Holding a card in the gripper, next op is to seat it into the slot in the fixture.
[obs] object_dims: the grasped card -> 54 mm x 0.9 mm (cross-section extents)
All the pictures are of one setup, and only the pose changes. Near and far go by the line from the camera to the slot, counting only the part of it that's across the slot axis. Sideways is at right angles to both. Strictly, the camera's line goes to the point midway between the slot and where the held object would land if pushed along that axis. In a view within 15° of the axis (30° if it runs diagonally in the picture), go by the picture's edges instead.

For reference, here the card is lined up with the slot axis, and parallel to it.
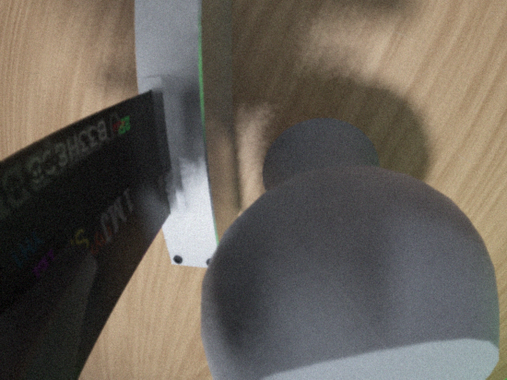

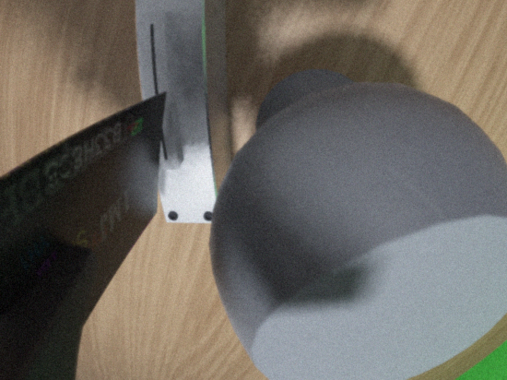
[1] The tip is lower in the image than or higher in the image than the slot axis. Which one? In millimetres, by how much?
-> lower, 24.4 mm
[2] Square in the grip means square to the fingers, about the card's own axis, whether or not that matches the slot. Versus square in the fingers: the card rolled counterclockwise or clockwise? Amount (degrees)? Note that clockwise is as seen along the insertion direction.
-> clockwise, 14 degrees
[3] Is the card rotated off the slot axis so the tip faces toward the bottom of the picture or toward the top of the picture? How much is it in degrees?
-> down, 3 degrees

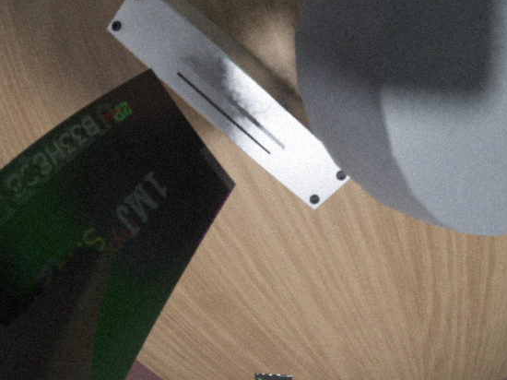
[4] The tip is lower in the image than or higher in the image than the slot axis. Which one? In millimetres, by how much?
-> lower, 0.2 mm
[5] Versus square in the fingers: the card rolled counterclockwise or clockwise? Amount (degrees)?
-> counterclockwise, 33 degrees
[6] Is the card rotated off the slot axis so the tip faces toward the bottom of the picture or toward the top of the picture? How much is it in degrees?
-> up, 12 degrees

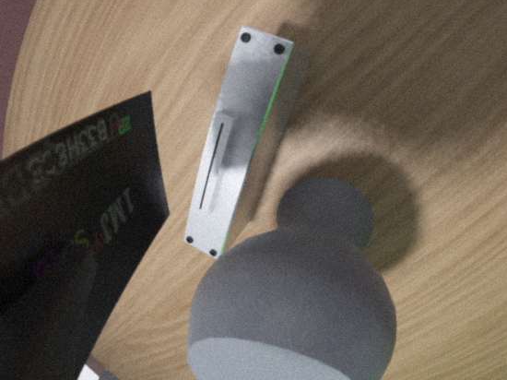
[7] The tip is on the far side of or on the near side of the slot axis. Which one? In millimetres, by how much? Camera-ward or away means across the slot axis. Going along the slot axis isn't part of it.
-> near side, 9.1 mm
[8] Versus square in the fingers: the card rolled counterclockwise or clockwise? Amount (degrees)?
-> 0 degrees
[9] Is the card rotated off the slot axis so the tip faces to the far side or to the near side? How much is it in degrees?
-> far side, 10 degrees

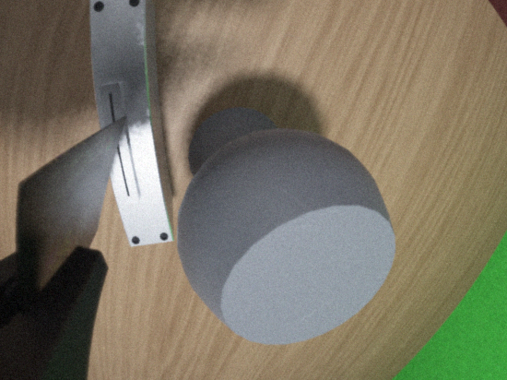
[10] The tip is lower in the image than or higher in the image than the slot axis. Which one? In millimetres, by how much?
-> lower, 4.3 mm
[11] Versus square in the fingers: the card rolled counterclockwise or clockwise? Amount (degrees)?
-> clockwise, 24 degrees
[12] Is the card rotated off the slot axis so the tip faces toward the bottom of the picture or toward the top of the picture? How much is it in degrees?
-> down, 7 degrees

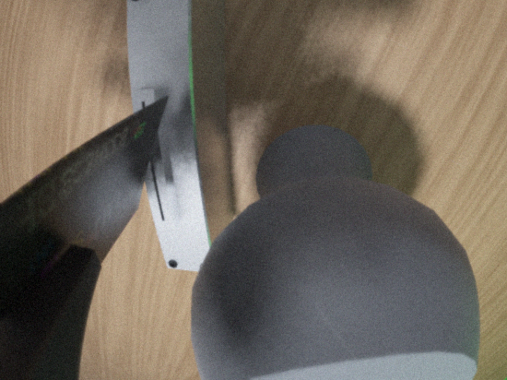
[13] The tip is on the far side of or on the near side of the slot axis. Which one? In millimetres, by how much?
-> near side, 2.8 mm
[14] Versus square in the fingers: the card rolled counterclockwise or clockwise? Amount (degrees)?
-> clockwise, 25 degrees
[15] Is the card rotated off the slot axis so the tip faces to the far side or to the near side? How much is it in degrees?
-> far side, 3 degrees

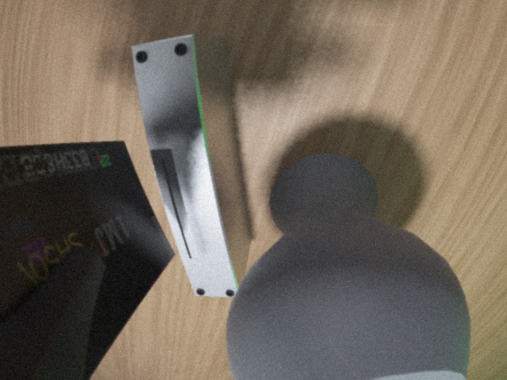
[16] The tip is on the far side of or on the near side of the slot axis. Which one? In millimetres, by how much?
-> near side, 3.2 mm
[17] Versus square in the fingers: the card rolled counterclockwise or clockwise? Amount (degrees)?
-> counterclockwise, 24 degrees
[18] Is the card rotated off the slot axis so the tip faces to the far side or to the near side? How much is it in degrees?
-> far side, 17 degrees

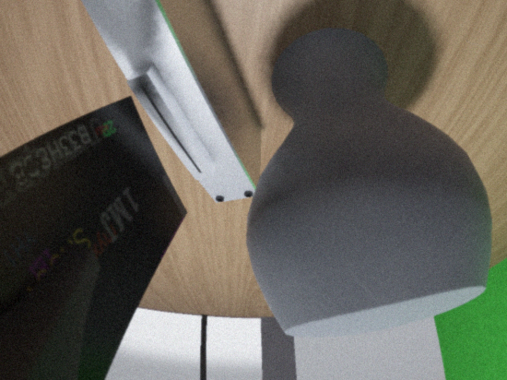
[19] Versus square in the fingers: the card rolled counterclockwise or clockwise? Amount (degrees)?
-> counterclockwise, 20 degrees
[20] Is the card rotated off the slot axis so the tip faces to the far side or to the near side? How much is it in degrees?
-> far side, 22 degrees
